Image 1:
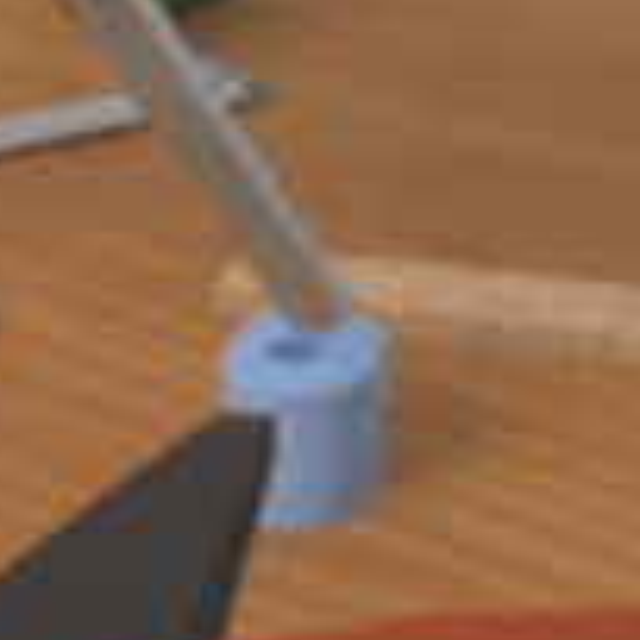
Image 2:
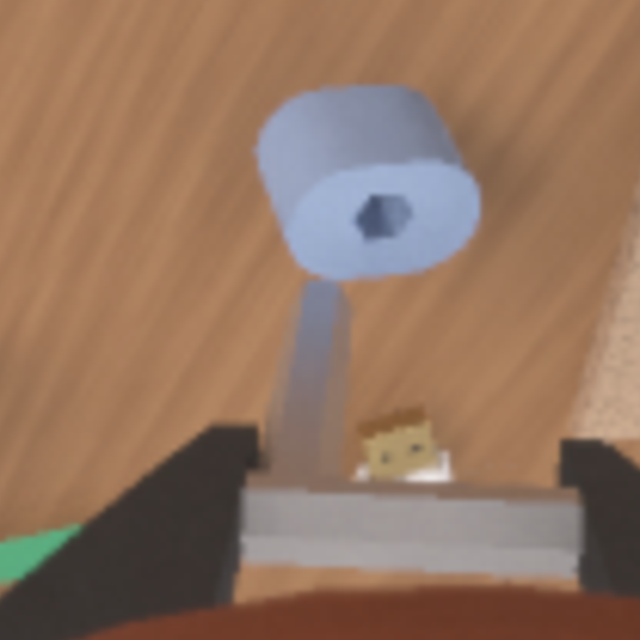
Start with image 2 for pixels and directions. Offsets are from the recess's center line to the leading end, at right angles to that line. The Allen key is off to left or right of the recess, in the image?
Left
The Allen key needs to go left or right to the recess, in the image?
Right
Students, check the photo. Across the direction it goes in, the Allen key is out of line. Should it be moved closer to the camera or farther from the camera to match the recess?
Closer
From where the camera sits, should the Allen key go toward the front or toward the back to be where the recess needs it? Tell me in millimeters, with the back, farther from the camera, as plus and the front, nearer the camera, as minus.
-2 mm
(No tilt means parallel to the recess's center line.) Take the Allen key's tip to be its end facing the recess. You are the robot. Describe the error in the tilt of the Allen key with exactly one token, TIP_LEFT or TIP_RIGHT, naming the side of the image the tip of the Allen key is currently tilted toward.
TIP_RIGHT
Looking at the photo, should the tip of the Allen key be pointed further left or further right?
It should be pointed further left.
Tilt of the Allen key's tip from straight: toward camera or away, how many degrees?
Away, 31°
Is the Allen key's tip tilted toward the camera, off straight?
No.
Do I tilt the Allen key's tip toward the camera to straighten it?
Yes.
